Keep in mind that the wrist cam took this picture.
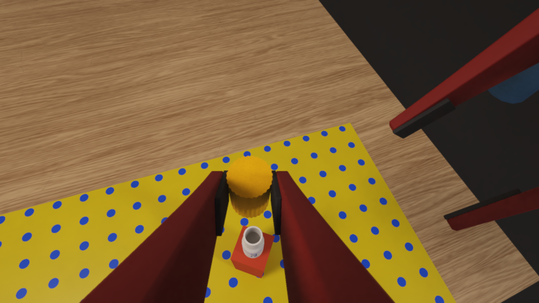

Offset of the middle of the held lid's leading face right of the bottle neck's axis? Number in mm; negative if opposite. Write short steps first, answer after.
Bottom at (249, 199), bottle neck at (253, 235)
Gap along the axis ≈ 68.1 mm
Pushed straight on, it lands at (250, 228)
Its miss has a component of 2.4 px left
Scale that way ≈ 1.27 px/mm
Offset = 2.4 / 1.27 = 1.9 mm
=> -1.9

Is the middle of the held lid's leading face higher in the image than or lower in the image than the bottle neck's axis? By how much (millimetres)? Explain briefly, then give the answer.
Bottom at (249, 199), bottle neck at (253, 235)
Gap along the axis ≈ 68.1 mm
Pushed straight on, it lands at (250, 228)
Its miss has a component of 7.2 px up in the image
Scale that way ≈ 1.3 px/mm
Offset = 7.2 / 1.3 = 5.5 mm
=> 5.5 mm higher

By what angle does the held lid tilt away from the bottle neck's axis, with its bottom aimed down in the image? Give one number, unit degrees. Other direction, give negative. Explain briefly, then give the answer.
Bottom at (249, 199)
30 mm back along its center line: (249, 177)
If it were straight, that would be at (249, 177)
The difference has a component of 0.1 px up in the image
At about 1.96 px/mm, that's 0.1 / 1.96 = 0.1 mm
Its tail end leans asin(0.1 / 30) = 0° that way
=> 0
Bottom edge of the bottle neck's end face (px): (252, 245)
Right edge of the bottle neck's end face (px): (262, 235)
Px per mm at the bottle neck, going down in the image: 1.3
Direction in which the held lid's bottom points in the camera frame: [-0.06, 0.50, 0.87]
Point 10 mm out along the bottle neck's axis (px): (253, 232)
